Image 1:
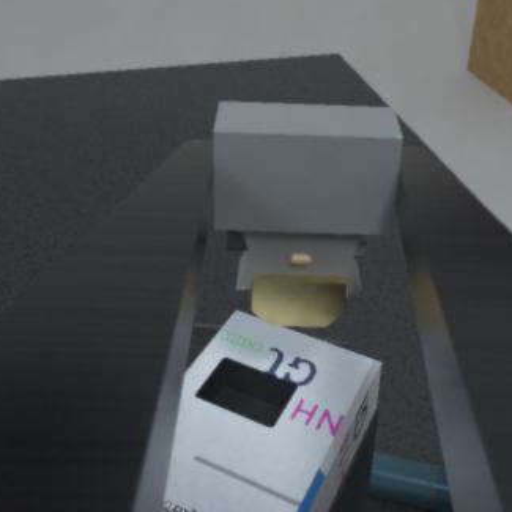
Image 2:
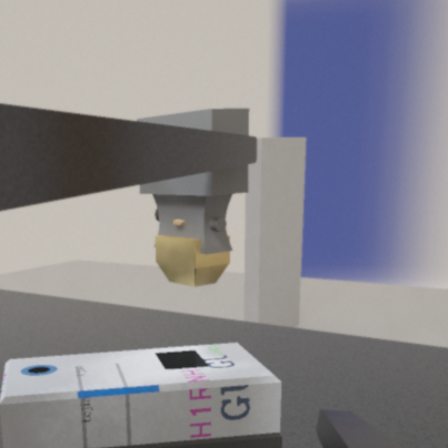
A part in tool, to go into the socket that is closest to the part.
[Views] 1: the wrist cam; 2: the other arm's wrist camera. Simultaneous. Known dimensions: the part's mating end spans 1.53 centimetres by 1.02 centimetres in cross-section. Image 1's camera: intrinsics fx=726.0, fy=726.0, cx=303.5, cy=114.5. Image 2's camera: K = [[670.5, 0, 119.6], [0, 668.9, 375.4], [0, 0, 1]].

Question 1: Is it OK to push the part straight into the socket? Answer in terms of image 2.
No. Twist the part 25° clockwise, as seen from its top. Shift the part 3.0 mm left and 8.4 mm away from the camera. Then guide it straight in.
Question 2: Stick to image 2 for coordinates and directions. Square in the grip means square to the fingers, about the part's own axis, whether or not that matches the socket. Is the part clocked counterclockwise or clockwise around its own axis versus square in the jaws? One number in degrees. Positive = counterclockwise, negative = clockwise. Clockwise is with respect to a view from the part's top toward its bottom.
0
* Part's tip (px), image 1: [297, 313]
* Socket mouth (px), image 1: [246, 390]
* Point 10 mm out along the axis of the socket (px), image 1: [247, 350]
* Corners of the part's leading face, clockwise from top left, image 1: [269, 299], [324, 301], [326, 327], [268, 325]
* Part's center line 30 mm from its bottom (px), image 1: [305, 161]
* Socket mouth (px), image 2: [180, 359]
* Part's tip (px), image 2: [192, 282]
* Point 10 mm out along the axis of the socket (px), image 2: [180, 321]
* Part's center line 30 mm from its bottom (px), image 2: [190, 148]
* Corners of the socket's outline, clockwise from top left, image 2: [154, 352], [195, 349], [210, 366], [165, 370]
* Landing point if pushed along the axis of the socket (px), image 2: [193, 368]
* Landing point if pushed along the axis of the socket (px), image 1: [292, 403]
